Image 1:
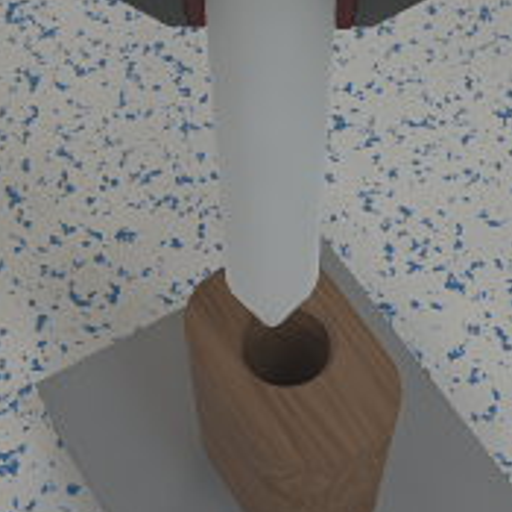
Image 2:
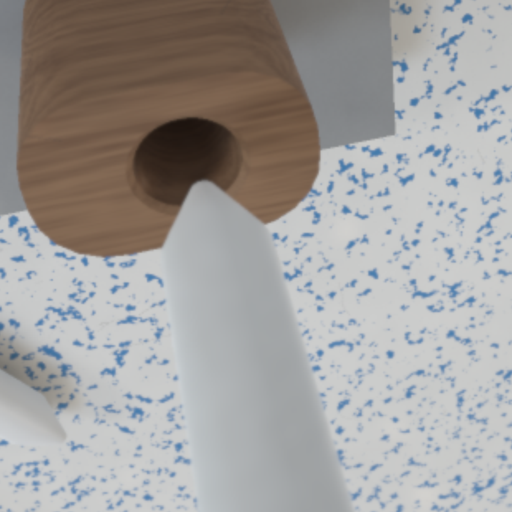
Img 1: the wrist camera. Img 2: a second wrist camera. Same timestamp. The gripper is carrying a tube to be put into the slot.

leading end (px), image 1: (271, 316)
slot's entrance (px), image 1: (285, 343)
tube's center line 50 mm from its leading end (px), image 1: (270, 104)
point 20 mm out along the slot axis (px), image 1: (287, 280)
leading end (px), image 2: (203, 191)
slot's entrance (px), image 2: (189, 167)
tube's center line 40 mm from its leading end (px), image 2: (254, 419)
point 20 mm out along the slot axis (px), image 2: (206, 257)
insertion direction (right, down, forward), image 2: [-0.19, -0.60, 0.78]
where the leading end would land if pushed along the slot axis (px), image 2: (195, 154)
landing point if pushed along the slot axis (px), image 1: (272, 342)
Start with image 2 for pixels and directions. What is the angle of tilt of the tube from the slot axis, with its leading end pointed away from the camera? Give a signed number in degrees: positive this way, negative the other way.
0
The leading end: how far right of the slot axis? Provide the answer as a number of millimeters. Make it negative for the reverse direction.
+1.3
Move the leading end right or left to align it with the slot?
left
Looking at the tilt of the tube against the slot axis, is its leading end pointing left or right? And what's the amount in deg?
left, 1°
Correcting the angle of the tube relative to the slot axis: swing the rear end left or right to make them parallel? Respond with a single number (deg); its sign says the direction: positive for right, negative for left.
-1
